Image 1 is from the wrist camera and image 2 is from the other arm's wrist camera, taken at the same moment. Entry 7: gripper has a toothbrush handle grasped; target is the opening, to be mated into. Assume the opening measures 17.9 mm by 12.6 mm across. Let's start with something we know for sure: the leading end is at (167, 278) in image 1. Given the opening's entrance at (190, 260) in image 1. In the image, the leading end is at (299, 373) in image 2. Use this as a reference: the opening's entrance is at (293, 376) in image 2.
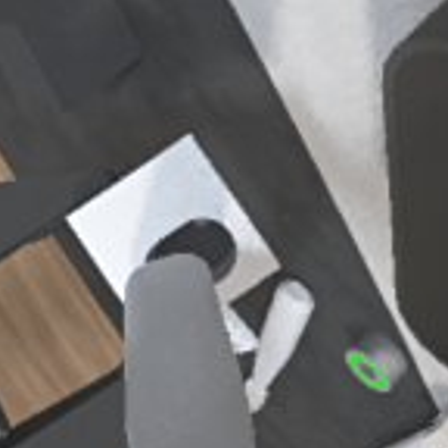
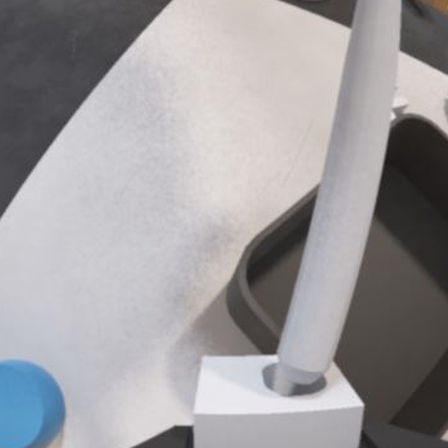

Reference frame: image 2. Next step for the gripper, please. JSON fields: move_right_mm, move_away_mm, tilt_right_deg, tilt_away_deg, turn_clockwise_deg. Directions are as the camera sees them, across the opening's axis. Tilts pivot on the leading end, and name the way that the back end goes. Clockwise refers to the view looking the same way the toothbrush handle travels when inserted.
{"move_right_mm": -1.1, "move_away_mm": 5.0, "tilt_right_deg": -13, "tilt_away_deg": 0, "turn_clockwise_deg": -16}
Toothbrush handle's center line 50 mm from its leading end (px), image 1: (184, 393)
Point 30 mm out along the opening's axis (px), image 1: (185, 275)
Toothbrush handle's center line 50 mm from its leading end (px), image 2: (363, 114)
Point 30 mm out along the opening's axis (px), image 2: (297, 231)
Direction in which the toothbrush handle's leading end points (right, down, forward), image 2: [-0.23, 0.97, -0.01]
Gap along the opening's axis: 3 mm
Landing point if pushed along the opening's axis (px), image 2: (298, 387)
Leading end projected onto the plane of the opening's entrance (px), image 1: (167, 276)

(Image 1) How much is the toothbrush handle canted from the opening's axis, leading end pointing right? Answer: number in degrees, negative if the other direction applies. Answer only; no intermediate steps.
-5

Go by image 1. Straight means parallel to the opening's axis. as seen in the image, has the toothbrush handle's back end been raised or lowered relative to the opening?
it's been lowered.

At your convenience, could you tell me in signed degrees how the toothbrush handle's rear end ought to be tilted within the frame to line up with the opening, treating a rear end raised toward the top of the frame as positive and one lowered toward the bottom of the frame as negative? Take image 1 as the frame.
+12°
